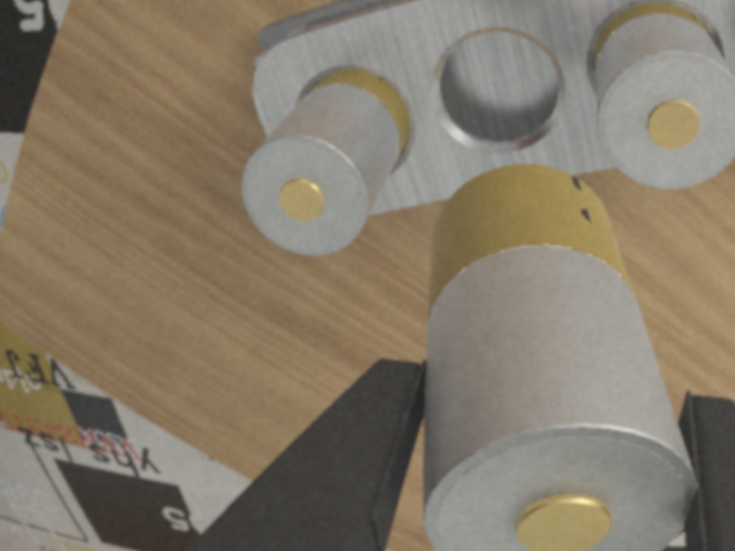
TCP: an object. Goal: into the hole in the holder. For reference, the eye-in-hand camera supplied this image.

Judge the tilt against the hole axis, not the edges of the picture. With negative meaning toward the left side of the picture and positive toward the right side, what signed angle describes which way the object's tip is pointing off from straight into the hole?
-8°
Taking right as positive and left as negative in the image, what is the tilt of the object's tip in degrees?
-8°
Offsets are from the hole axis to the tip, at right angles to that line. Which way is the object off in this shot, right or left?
It's off to the right.
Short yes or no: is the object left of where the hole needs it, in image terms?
No
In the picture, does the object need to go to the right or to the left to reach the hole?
It needs to go to the left.
